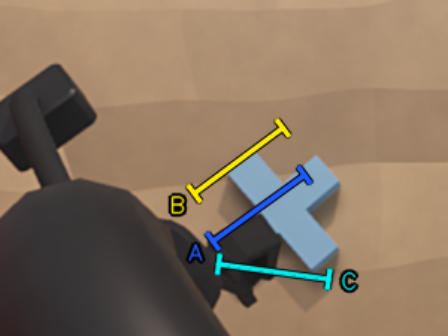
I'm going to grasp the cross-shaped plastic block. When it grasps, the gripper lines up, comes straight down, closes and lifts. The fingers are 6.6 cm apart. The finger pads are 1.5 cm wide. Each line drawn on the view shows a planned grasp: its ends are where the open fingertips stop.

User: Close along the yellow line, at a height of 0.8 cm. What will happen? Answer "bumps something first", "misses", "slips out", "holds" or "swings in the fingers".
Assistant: holds
